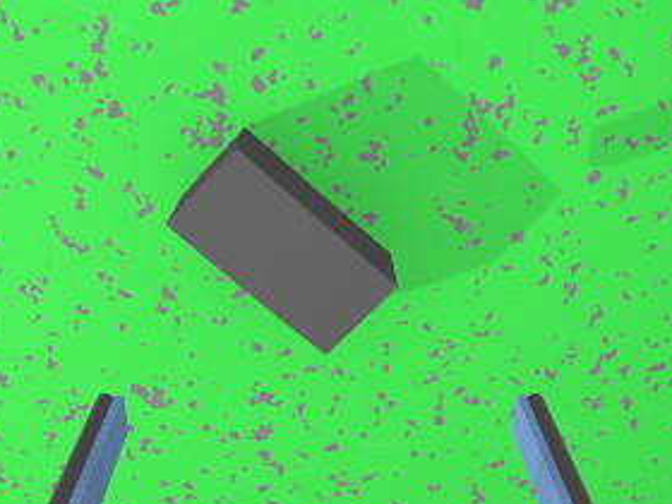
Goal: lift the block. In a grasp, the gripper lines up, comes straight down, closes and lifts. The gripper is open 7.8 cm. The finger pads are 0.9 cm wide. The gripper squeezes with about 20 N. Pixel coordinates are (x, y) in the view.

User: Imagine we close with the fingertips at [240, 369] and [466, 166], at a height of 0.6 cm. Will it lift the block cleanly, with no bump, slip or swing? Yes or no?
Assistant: Yes
